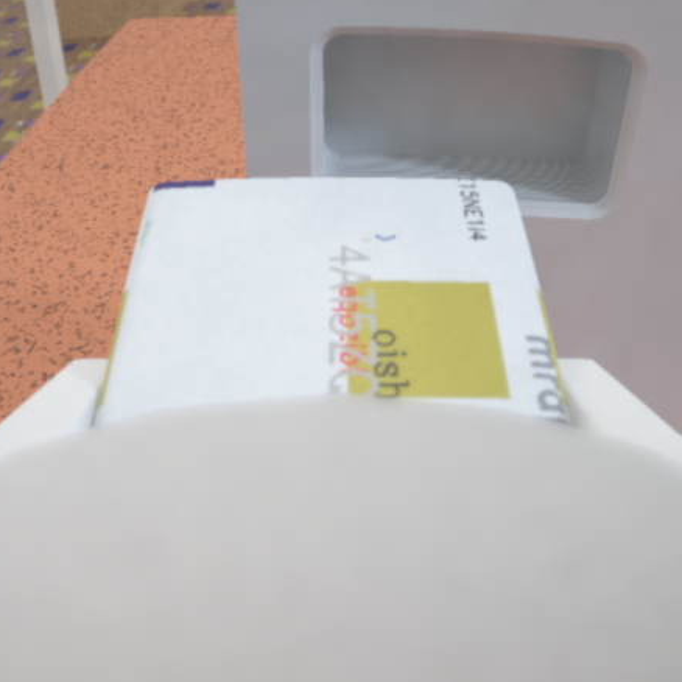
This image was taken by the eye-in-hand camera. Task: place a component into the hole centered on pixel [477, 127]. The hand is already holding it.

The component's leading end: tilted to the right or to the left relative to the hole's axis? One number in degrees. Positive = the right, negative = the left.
+1
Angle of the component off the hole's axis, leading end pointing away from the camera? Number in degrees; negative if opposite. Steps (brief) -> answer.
Leading end at (331, 257)
20 mm back along its center line: (332, 358)
If it were straight, that would be at (331, 345)
The difference has a component of 13.5 px further from the camera
At about 5.92 px/mm, that's 13.5 / 5.92 = 2.3 mm
Its tail end leans asin(2.3 / 20) = 7° that way, so its leading end points nearer to the camera
=> -7
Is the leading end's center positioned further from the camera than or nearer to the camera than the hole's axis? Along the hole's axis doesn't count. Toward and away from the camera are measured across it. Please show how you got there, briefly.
Leading end at (331, 257), hole at (477, 127)
Gap along the axis ≈ 26.0 mm
Pushed straight in, it lands at (331, 174)
Its miss has a component of 26.3 px further from the camera
Scale that way ≈ 5.16 px/mm
Offset = 26.3 / 5.16 = 5.1 mm
=> Further
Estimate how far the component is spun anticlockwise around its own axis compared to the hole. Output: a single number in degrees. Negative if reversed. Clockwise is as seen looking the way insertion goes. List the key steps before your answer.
Across its leading end, its midline runs from (164, 261) to (499, 260)
Matched to the hole, that would run from (164, 261) to (499, 260)
So it's rolled about 0°
=> 0
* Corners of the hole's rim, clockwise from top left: (321, 37), (639, 56), (607, 211), (323, 202)
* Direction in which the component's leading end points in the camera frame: [-0.01, -0.82, 0.57]
